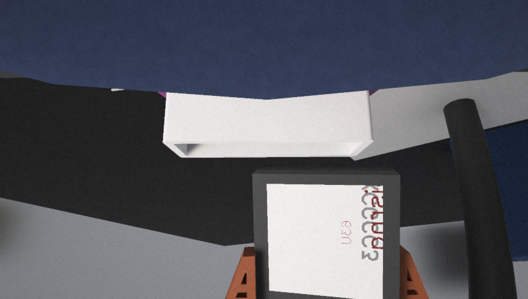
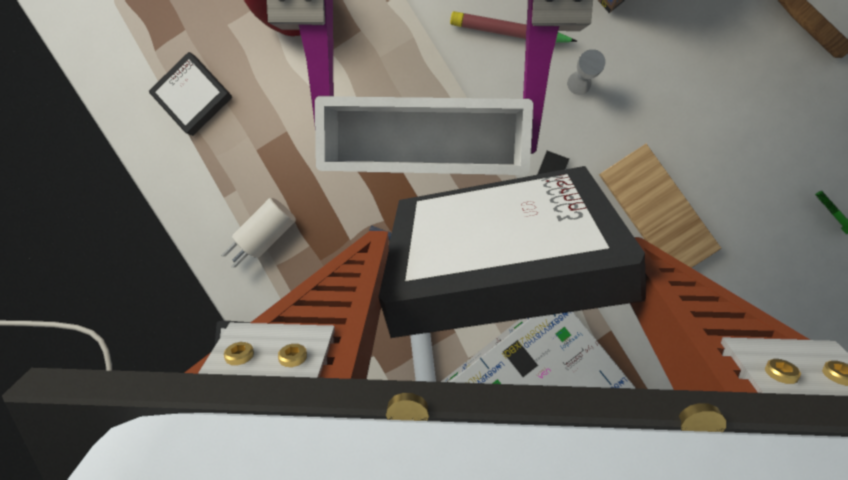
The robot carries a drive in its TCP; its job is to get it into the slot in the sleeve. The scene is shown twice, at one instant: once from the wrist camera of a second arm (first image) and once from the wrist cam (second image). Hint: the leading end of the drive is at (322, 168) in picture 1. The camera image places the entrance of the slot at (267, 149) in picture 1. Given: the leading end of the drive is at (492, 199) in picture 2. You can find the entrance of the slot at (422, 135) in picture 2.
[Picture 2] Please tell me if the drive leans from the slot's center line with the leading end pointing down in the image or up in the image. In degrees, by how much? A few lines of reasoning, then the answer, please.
Leading end at (492, 199)
50 mm back along its center line: (510, 299)
If it were straight, that would be at (511, 222)
The difference has a component of 79.8 px down in the image
At about 5.14 px/mm, that's 79.8 / 5.14 = 15.5 mm
Its rear end leans asin(15.5 / 50) = 18° that way, so its leading end points up in the image
=> 18 degrees up
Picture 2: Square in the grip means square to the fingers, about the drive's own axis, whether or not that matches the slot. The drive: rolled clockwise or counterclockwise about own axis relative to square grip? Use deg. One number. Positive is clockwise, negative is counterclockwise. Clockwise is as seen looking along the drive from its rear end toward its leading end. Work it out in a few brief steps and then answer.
Across its leading end, its midline runs from (408, 214) to (580, 183)
Square in the fingers, that would run from (406, 197) to (580, 201)
So it's rolled about 12° counterclockwise
=> -12
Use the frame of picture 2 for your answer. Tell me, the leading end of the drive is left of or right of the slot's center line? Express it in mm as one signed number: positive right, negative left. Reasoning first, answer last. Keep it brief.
Leading end at (492, 199), slot at (422, 135)
Gap along the axis ≈ 3.0 mm
Pushed straight in, it lands at (491, 198)
Its miss has a component of 70.4 px right
Scale that way ≈ 3.52 px/mm
Offset = 70.4 / 3.52 = 20.0 mm
=> +20.0
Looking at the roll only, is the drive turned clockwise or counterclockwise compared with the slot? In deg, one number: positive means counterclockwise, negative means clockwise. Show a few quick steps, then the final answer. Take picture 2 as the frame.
Across its leading end, its midline runs from (408, 214) to (580, 183)
Matched to the slot, that would run from (406, 197) to (580, 201)
So it's rolled about 12° counterclockwise
=> +12
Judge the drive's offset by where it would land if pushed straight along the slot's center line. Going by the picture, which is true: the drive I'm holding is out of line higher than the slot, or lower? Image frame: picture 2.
lower
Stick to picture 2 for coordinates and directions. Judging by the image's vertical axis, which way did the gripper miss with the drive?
Down
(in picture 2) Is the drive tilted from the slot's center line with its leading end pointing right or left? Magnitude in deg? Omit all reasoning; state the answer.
1 degree left
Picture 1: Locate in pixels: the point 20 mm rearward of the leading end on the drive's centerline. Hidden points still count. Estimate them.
(323, 221)
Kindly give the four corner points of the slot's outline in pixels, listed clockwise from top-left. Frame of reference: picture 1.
(172, 143), (363, 142), (349, 154), (186, 156)
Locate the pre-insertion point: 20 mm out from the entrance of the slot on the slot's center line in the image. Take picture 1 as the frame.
(268, 213)
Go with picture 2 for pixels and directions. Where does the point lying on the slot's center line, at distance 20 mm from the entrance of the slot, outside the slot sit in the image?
(416, 132)
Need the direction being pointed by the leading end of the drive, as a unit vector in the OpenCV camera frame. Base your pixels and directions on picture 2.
[0.05, -0.46, 0.89]
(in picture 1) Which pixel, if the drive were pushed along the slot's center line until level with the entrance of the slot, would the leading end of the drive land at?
(322, 160)
